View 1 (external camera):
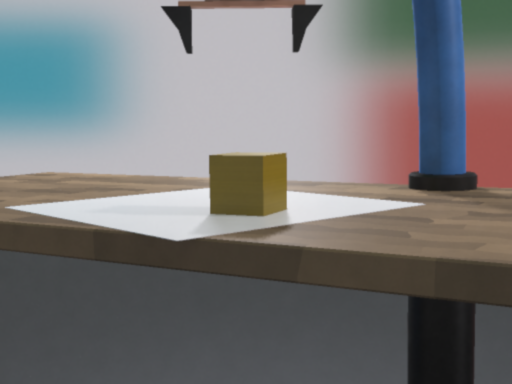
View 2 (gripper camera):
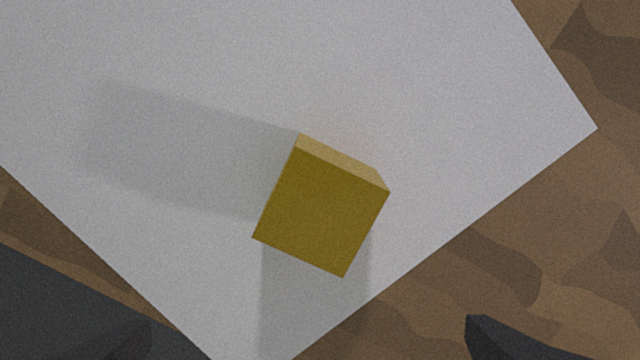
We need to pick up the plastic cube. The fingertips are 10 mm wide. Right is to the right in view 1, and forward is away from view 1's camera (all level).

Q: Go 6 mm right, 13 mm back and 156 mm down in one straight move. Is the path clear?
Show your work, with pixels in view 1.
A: Path of the gripper's tip: [242, 52] to [250, 206]
Height above the table: 164 mm to 8 mm
After 149 mm, the body of the gripper hits the plastic cube at [210, 154].
Answer: No.
